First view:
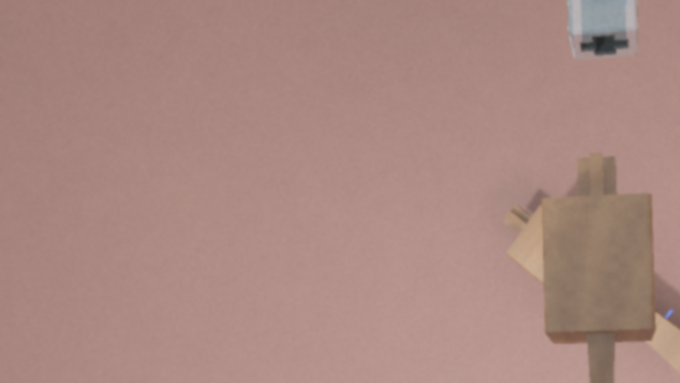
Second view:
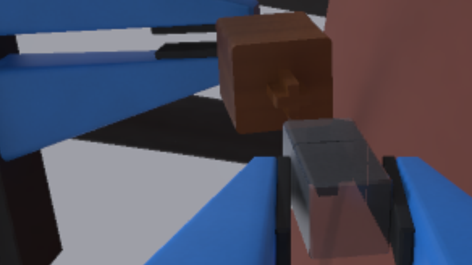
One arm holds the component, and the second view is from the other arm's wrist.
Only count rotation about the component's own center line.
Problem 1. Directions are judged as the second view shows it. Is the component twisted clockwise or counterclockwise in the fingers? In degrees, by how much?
4° clockwise
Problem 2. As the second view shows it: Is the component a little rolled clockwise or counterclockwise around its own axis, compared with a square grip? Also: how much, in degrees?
4° clockwise
